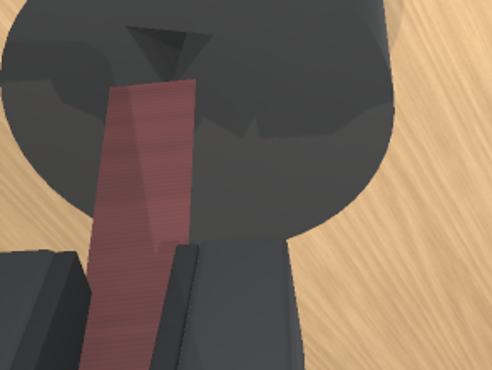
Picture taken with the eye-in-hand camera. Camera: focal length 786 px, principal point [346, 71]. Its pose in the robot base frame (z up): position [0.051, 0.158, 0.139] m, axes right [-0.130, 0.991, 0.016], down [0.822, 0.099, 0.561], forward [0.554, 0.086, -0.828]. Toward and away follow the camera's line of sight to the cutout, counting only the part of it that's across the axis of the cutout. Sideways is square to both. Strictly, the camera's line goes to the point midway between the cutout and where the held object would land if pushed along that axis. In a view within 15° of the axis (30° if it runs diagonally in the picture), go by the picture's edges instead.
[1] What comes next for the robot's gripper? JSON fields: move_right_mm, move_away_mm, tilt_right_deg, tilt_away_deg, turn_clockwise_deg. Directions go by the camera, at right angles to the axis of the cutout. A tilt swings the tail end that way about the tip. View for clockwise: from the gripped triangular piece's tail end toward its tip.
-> {"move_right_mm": -0.5, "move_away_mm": -3.4, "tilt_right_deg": -10, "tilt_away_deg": -15, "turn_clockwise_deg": 11}
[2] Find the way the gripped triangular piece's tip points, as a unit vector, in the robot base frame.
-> [-0.28, -0.11, -0.95]
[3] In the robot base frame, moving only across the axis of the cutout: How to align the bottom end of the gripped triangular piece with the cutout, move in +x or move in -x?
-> -x
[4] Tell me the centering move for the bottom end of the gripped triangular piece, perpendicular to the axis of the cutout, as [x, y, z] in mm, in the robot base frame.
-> [-3.4, 0.3, 0.0]
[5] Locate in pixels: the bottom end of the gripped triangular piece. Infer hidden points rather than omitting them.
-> [158, 97]
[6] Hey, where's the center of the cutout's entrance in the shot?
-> [169, 51]
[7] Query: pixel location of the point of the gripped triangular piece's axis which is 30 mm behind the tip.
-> [141, 316]
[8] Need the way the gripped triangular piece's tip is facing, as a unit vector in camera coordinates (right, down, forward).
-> [-0.09, -0.78, 0.62]
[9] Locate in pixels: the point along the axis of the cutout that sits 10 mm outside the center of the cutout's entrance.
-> [156, 94]
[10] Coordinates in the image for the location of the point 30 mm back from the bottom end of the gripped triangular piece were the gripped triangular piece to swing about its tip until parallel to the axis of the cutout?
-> [105, 271]
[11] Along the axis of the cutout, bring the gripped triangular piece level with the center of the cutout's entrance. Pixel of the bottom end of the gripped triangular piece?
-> [166, 71]
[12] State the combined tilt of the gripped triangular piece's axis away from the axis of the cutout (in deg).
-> 18 degrees
